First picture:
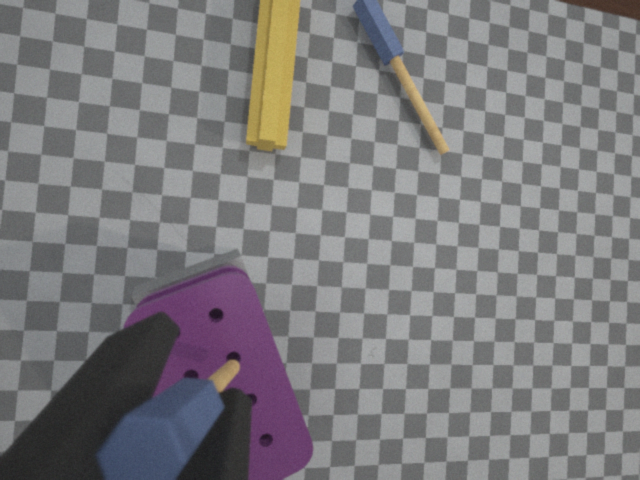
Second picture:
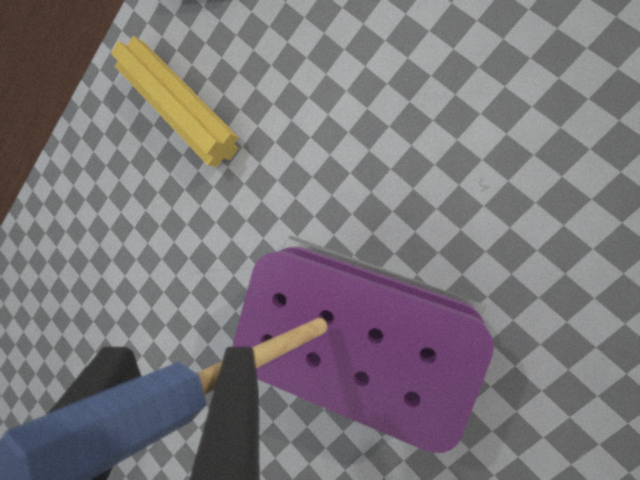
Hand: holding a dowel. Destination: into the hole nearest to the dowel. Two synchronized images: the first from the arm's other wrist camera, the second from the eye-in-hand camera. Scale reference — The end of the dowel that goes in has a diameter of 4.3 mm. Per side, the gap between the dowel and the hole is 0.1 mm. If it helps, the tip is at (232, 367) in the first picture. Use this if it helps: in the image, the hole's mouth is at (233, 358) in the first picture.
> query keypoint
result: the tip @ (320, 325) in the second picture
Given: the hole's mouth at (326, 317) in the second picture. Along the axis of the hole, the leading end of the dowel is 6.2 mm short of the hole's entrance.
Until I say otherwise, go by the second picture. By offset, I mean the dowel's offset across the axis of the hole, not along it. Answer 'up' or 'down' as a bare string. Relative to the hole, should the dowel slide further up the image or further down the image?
up
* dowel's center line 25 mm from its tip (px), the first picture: (215, 383)
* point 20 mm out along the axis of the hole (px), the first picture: (236, 387)
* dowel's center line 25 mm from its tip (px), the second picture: (259, 355)
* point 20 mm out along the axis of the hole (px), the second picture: (306, 340)
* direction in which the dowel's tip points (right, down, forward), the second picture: [0.53, -0.08, 0.84]
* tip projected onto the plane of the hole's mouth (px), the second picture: (325, 319)
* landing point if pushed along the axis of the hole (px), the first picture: (231, 359)
